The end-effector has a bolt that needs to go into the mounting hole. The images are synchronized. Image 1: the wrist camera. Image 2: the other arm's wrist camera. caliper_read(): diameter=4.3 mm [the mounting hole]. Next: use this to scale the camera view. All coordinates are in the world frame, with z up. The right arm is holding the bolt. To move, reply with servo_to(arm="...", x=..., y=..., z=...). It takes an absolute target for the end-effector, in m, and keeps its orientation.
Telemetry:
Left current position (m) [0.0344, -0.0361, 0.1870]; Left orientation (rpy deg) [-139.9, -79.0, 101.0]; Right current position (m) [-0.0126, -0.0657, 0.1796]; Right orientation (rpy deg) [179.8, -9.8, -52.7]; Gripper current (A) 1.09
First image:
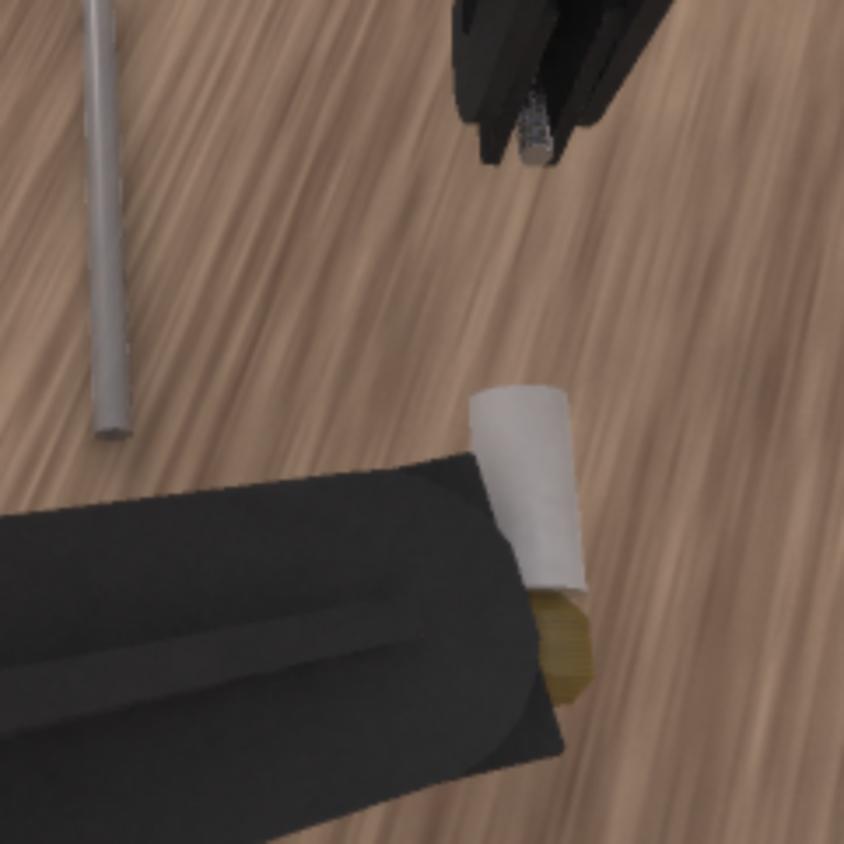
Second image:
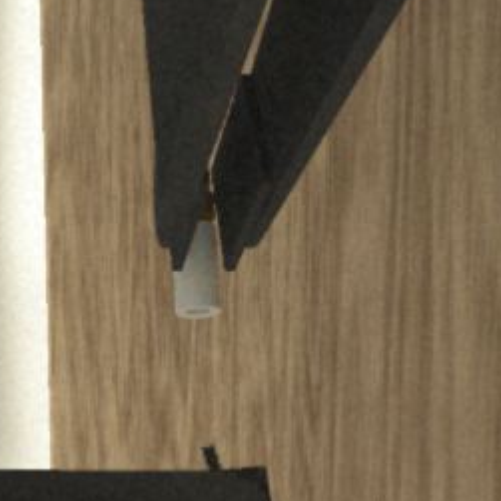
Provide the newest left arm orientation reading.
[-139.9, -79.0, 101.0]
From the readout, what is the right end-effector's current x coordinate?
-0.0126
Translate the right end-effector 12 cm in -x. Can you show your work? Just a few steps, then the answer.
Now at [-0.0126, -0.0657, 0.1796]
Move by [-0.1200, 0.0000, 0.0000]
x: -0.0126 - 0.1200 = -0.1326
y: -0.0657 + 0.0000 = -0.0657
z: 0.1796 + 0.0000 = 0.1796
So: servo_to(arm="right", x=-0.1326, y=-0.0657, z=0.1796)
